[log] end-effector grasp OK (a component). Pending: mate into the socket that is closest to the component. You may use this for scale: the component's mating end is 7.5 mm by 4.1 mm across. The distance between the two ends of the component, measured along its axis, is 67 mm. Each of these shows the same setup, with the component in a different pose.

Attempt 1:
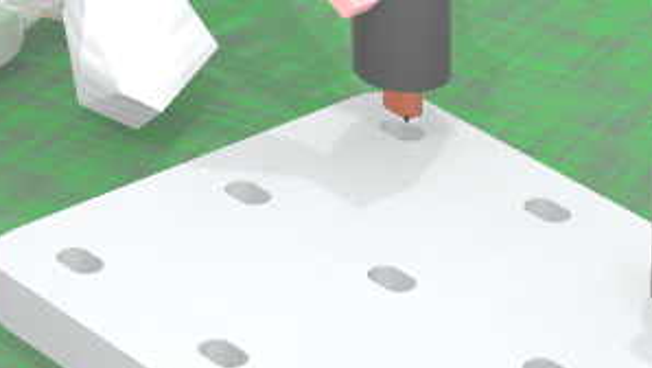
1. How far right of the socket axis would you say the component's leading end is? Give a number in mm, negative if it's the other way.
0.0
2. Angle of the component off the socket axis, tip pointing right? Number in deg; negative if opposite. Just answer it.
0.0
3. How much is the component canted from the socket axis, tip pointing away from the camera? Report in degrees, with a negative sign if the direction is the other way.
0.0
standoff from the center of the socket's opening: 2.8 mm

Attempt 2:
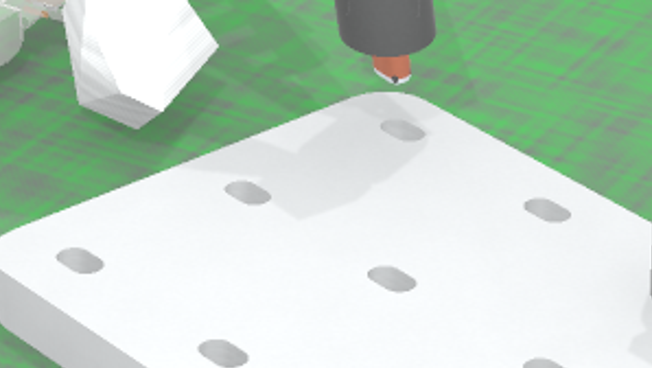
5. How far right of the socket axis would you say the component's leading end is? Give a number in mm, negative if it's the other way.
-1.4
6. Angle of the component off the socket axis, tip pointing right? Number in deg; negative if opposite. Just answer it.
5.6
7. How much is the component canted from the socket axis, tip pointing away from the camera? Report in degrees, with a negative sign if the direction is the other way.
4.5
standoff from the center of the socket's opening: 8.5 mm

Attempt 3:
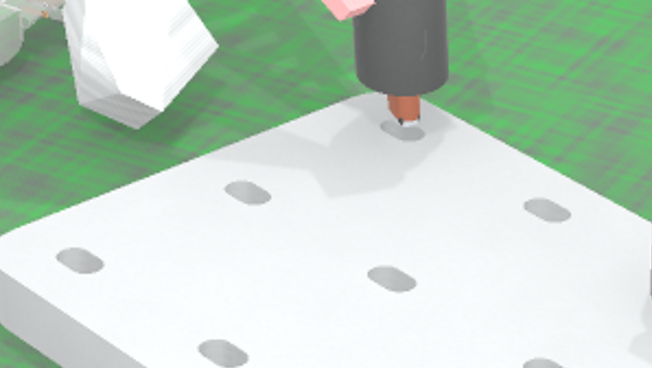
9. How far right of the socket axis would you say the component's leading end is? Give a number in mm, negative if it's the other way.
0.3
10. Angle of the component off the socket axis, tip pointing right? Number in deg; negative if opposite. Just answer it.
1.8
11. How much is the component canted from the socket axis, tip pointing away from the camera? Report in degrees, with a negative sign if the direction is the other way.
-0.3
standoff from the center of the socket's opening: 1.3 mm

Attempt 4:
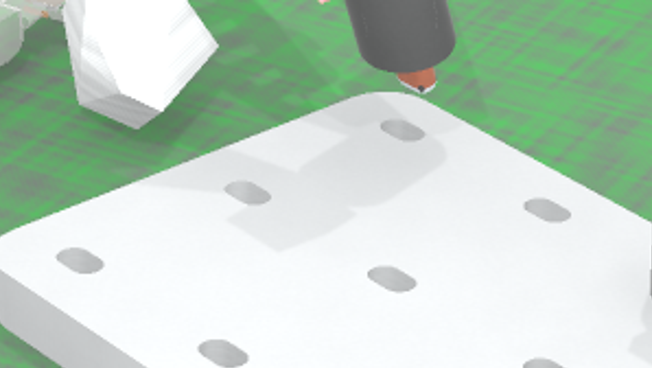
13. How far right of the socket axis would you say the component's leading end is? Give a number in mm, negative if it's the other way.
2.6
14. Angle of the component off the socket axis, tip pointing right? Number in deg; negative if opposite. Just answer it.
12.1
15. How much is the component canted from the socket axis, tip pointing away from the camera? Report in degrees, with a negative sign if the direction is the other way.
10.2
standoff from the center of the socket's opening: 8.9 mm

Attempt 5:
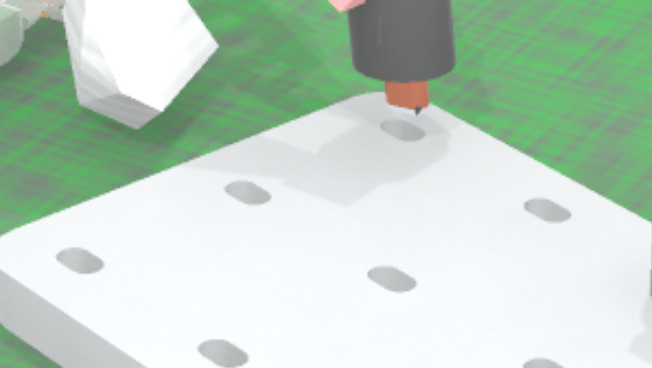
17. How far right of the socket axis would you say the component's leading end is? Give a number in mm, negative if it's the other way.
1.0
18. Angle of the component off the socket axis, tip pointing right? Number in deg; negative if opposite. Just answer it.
4.2
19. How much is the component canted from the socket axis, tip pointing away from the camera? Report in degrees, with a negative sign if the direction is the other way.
-1.8
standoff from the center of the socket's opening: 4.7 mm

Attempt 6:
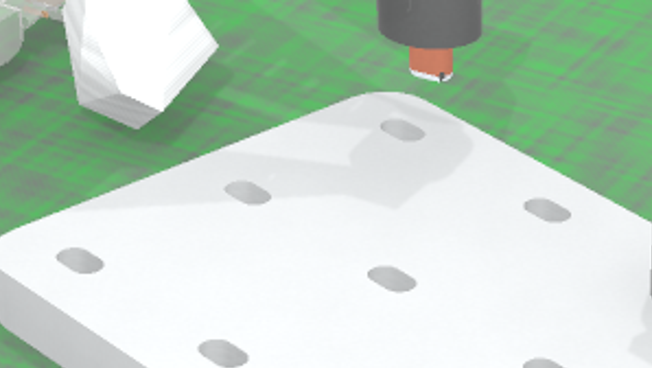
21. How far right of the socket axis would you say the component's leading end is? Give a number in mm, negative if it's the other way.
4.7
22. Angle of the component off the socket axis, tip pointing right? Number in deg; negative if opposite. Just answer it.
1.1
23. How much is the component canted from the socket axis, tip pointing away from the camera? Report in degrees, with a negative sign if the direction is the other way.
-0.8
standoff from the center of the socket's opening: 9.9 mm

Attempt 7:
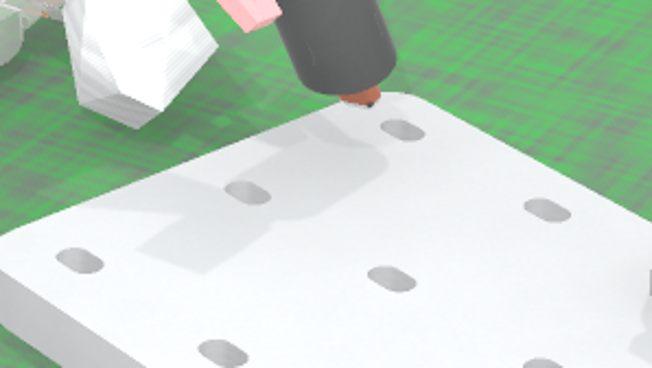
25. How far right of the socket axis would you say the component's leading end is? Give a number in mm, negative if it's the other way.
-6.5
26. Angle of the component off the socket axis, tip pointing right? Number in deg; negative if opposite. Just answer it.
16.1
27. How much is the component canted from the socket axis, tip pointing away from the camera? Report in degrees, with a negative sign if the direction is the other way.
14.6
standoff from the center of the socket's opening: 7.4 mm
